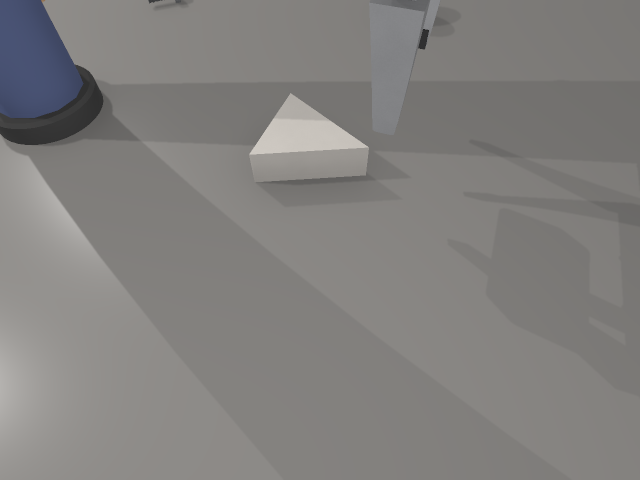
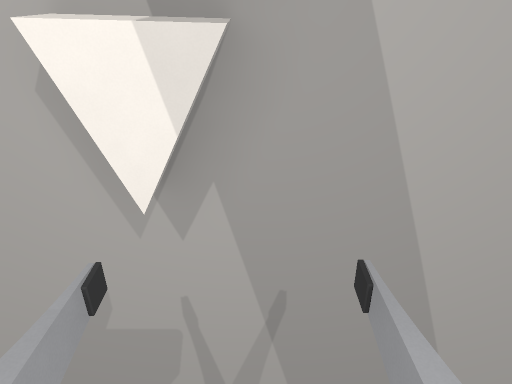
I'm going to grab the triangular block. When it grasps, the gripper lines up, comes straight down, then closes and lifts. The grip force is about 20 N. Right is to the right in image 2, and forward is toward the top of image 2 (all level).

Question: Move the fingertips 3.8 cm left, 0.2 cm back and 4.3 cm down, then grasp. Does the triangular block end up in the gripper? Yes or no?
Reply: No
